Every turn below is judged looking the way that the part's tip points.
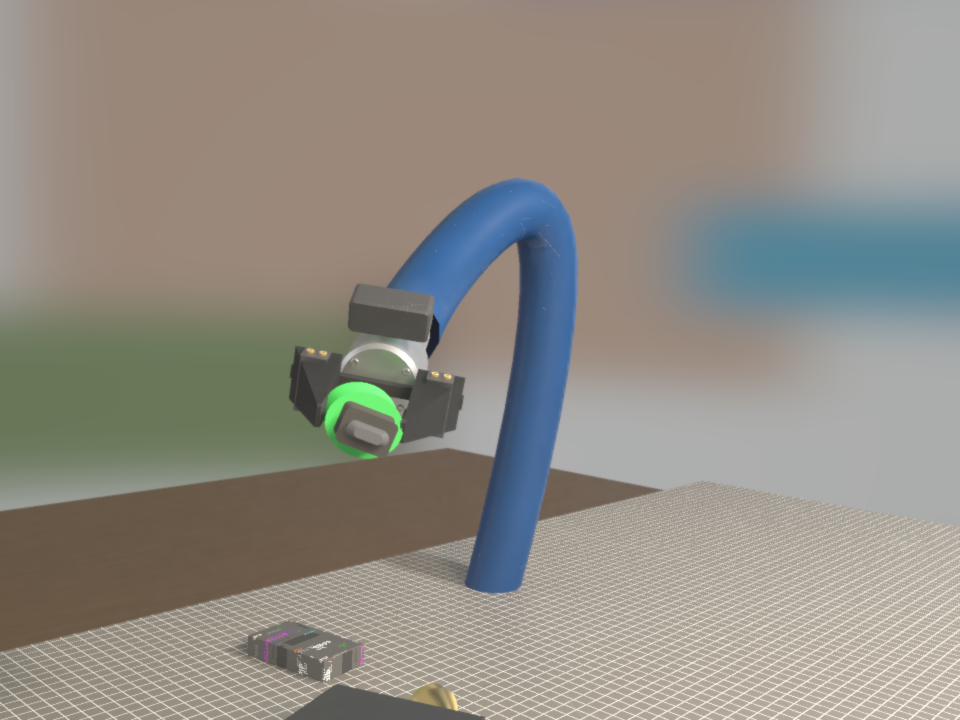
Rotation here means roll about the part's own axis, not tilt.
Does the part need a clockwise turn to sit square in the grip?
Yes
